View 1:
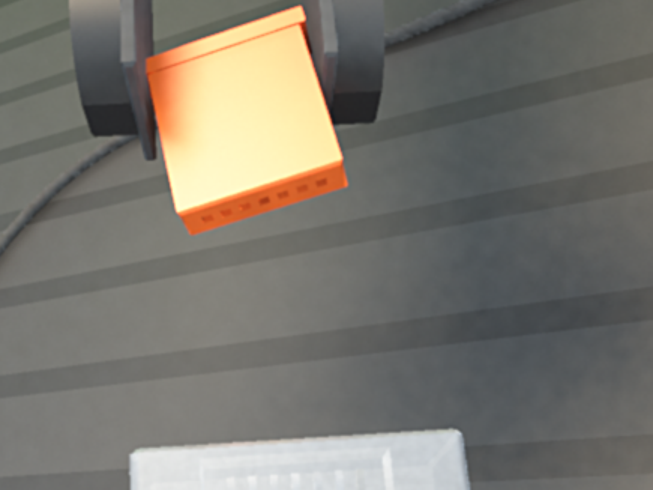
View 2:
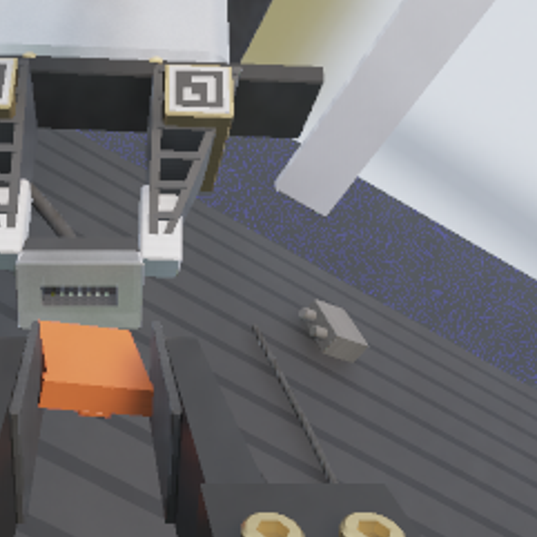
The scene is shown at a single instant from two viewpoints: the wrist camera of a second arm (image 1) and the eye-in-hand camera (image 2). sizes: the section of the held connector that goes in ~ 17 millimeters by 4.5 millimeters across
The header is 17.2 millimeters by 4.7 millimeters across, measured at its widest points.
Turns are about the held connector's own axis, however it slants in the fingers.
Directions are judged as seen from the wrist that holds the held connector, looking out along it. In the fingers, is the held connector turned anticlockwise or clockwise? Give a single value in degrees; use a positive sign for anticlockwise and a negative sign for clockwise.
-12.2

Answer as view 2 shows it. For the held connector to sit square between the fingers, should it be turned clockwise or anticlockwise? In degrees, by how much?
anticlockwise, 12.2°

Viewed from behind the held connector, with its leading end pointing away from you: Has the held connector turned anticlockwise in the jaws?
no

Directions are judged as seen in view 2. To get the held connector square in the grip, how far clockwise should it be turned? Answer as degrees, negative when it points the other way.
-12.2
